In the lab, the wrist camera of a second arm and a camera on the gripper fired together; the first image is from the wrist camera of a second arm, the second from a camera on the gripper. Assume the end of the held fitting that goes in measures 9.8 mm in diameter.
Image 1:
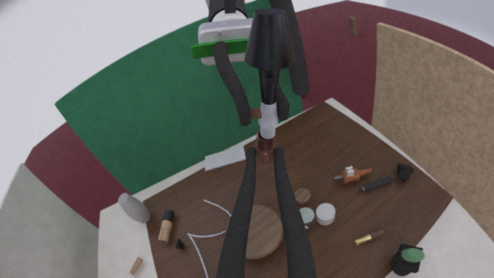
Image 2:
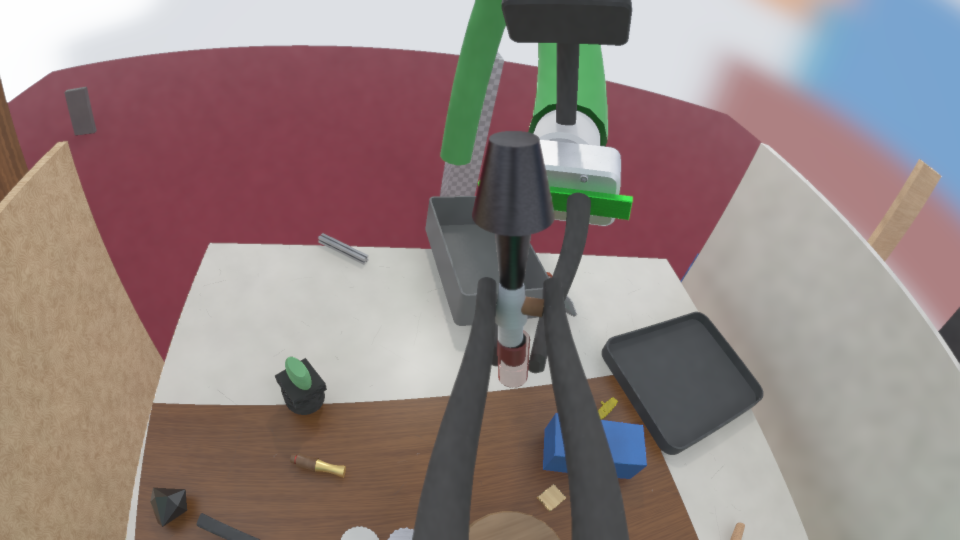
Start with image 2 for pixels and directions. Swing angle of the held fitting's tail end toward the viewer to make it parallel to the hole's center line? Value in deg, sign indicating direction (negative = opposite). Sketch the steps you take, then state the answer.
Tip at [510, 338]
50 mm back along its center line: [513, 228]
If it were straight, that would be at [511, 229]
The difference has a component of 1.7 px away from the viewer
At about 1.65 px/mm, that's 1.7 / 1.65 = 1.0 mm
Its tail end leans asin(1.0 / 50) = 1° that way, so its tip points toward the viewer
=> 1
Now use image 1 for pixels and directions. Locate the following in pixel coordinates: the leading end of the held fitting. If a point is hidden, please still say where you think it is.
[267, 134]
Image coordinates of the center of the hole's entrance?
[265, 134]
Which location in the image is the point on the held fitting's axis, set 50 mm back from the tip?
[269, 66]
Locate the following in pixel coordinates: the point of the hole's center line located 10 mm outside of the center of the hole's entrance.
[266, 123]
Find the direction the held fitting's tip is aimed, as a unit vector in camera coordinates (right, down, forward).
[0.04, 0.69, 0.72]
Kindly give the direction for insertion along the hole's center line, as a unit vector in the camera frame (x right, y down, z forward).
[0.03, 0.71, 0.71]
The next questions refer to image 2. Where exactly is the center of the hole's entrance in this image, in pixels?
[513, 339]
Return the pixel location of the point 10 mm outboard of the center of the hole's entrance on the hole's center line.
[514, 321]
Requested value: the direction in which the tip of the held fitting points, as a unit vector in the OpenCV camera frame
[0.02, 0.81, 0.59]
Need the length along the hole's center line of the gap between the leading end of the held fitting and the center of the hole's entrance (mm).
0.3 mm
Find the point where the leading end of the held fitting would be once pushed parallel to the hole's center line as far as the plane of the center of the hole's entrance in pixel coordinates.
[510, 339]
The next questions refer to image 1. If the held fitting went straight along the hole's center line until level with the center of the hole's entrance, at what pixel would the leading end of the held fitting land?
[267, 134]
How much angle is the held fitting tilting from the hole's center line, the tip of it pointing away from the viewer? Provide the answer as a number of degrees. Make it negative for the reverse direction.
1
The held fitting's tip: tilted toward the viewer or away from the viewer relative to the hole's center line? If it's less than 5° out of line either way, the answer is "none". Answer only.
none
